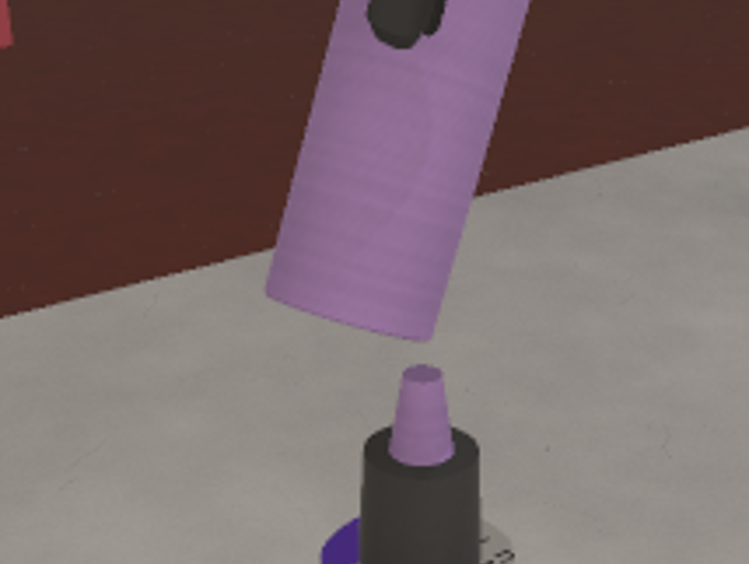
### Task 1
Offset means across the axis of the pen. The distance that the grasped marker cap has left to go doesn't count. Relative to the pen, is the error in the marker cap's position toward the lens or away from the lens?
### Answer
Away from the lens
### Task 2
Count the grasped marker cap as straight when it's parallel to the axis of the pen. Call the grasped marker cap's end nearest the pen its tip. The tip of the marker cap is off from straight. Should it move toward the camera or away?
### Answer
away
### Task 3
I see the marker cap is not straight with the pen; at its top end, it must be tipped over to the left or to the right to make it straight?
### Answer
It must be tipped to the left.
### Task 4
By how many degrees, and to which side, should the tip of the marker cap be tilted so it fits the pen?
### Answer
15.8° to the right
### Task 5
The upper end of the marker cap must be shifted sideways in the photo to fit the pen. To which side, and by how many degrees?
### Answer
Left, 15.8°
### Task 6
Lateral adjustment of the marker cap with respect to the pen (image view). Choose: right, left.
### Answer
Right
